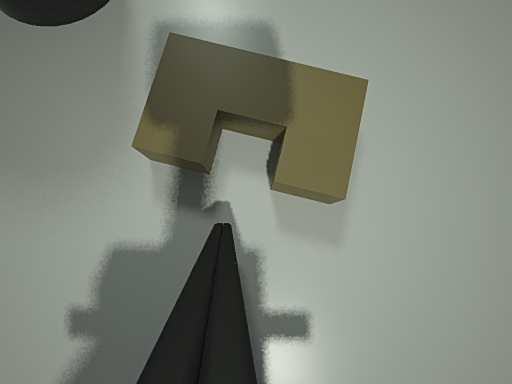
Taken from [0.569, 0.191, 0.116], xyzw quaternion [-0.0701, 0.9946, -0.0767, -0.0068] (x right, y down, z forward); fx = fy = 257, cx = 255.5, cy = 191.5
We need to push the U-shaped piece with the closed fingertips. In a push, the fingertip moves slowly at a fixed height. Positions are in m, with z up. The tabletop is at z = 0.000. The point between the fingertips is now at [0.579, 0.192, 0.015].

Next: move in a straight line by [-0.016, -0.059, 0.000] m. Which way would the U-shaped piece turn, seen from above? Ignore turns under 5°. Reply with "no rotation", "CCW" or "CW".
CCW
